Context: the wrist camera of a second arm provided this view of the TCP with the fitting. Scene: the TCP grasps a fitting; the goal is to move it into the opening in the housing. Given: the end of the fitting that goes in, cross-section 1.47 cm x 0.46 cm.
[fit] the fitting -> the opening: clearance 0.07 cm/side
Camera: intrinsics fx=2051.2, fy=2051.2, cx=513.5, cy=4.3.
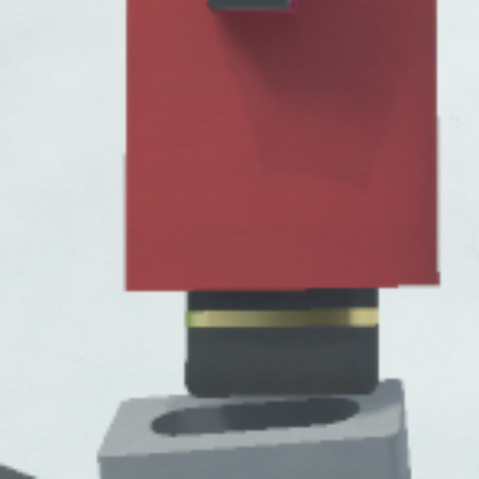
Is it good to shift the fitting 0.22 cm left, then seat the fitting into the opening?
No. Swing the fitting's tail end 5° left and 16° to the near side, pivoting on its tip. Then make that move, and push it straight in.

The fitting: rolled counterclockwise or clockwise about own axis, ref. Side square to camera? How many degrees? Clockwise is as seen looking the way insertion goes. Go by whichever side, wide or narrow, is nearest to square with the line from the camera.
clockwise, 6°

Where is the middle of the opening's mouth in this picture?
(255, 416)

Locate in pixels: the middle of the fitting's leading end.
(282, 394)

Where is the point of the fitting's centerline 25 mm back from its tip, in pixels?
(281, 66)

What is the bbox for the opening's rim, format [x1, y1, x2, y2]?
[149, 397, 359, 436]

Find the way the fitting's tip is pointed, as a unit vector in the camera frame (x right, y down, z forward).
[0.02, 0.99, -0.12]

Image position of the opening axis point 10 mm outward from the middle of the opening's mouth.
(243, 290)

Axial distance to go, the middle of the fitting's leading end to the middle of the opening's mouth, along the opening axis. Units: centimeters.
0.15 cm

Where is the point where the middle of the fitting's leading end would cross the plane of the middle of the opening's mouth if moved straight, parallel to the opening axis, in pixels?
(283, 413)
